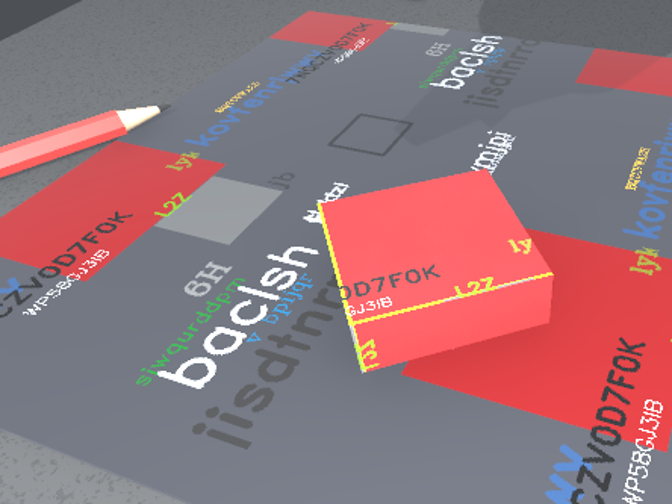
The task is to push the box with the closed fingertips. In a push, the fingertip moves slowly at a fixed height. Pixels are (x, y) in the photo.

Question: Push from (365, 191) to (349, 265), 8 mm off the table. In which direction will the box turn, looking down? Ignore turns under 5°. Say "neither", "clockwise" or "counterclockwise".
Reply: counterclockwise

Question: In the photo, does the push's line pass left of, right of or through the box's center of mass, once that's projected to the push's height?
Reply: Left of it
